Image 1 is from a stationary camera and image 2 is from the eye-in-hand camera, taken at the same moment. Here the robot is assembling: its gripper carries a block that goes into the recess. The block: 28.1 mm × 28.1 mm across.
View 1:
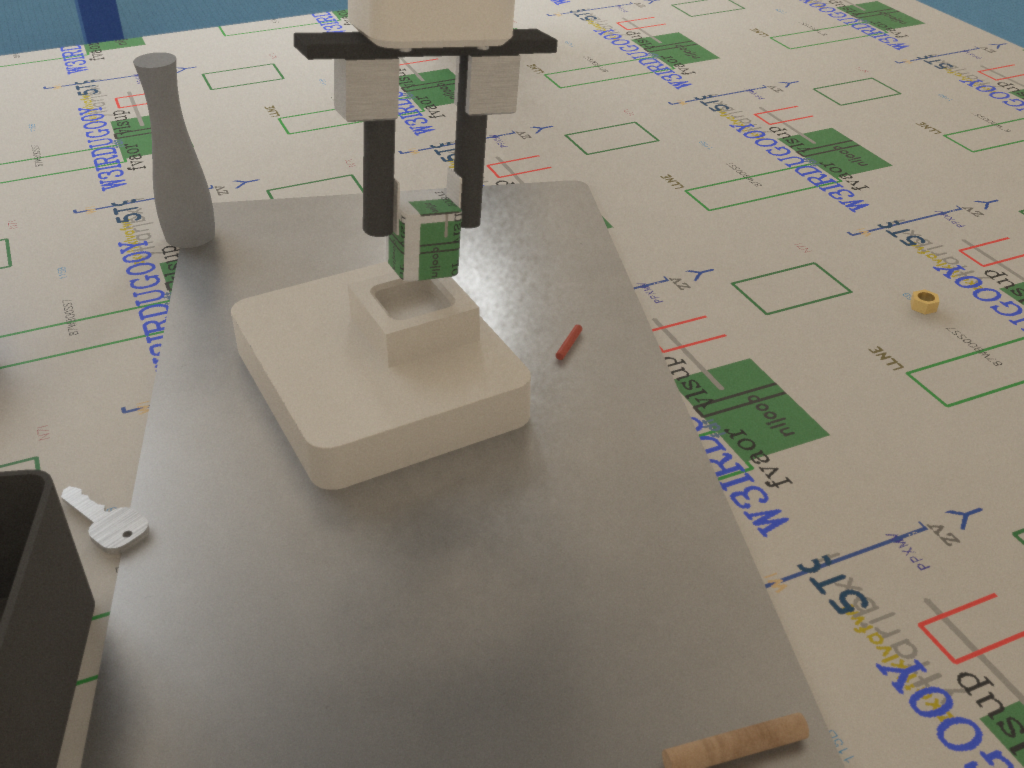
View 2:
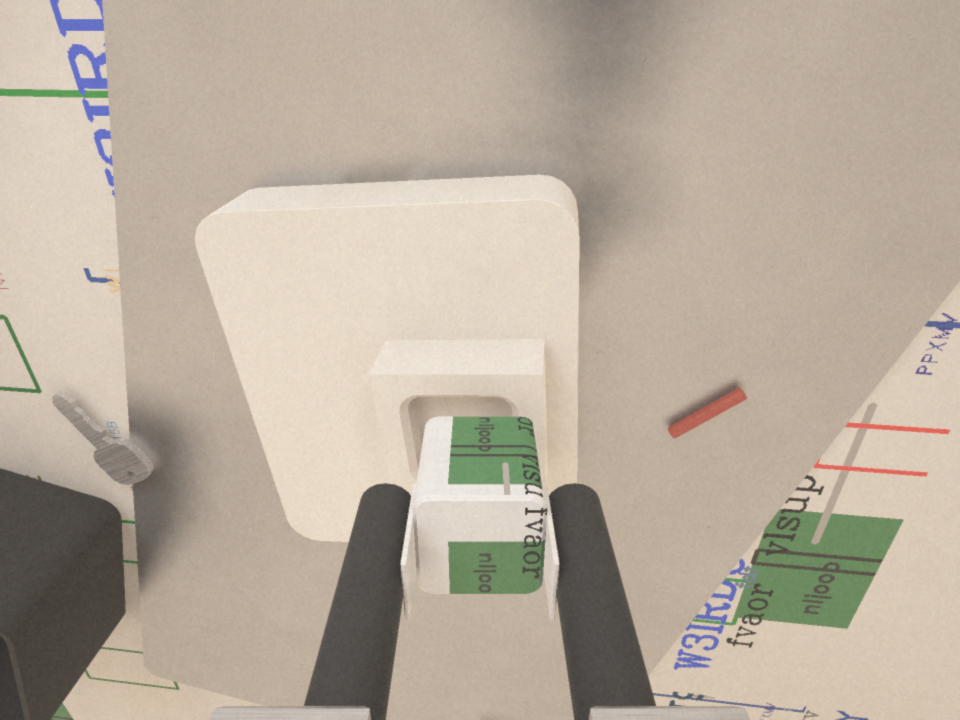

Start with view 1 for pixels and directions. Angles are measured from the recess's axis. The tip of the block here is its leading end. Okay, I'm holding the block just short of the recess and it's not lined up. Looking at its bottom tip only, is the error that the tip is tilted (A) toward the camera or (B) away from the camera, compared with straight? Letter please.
A
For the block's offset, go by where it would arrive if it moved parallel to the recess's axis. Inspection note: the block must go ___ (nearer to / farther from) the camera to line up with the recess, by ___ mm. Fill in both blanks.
Nearer to, 6.0 mm
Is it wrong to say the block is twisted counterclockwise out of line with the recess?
Yes
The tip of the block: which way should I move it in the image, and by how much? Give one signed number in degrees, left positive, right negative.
-4.8°
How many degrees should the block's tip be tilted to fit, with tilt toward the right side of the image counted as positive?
4.8°
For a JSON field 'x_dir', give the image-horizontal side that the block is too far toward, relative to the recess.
right
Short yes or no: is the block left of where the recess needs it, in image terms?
No
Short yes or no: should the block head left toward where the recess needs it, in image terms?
Yes
